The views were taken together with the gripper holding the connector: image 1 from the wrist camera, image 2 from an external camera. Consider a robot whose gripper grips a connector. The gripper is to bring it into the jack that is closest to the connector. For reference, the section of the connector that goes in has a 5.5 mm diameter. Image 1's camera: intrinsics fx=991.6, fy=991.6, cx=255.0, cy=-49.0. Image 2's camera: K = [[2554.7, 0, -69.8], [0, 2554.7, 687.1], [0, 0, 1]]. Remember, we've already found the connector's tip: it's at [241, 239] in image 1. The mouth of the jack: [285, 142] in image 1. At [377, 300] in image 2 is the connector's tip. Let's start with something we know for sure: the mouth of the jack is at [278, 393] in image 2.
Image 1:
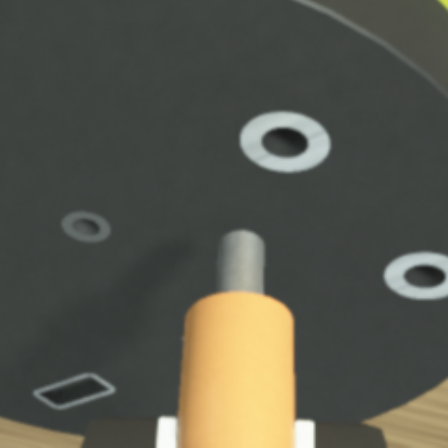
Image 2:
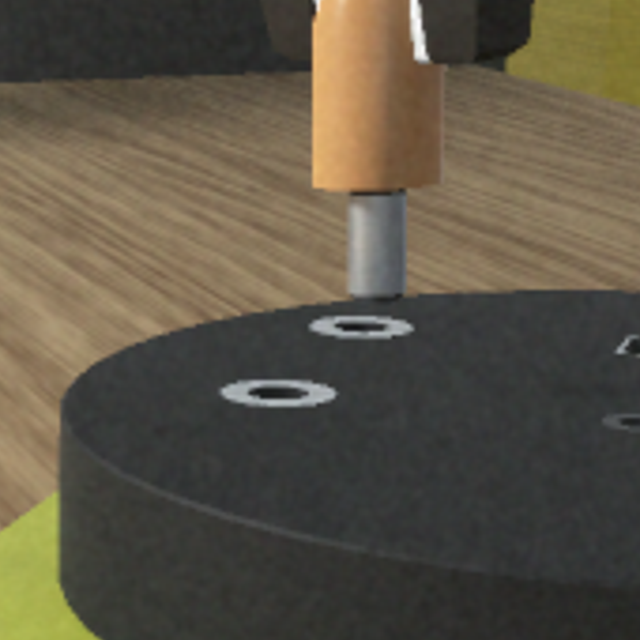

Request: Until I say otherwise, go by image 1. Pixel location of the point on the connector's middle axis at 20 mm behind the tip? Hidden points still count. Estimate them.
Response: [236, 399]
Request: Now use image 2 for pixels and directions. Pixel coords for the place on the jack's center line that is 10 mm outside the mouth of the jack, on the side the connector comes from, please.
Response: [282, 290]
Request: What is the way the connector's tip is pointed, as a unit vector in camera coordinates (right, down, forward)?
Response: [0.04, 0.96, 0.28]
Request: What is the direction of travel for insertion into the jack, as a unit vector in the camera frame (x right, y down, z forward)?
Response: [0.01, 0.94, 0.34]
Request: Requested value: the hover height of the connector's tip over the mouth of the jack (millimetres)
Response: 9.0 mm
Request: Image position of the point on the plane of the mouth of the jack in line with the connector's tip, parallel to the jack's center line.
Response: [372, 392]
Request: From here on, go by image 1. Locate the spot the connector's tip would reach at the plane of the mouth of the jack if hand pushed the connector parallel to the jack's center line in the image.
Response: [248, 180]
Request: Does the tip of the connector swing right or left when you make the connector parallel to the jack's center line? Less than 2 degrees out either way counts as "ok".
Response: right
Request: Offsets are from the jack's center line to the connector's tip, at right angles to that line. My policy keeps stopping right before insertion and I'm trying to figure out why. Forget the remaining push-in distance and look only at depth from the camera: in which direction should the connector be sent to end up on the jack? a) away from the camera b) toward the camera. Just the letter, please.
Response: b
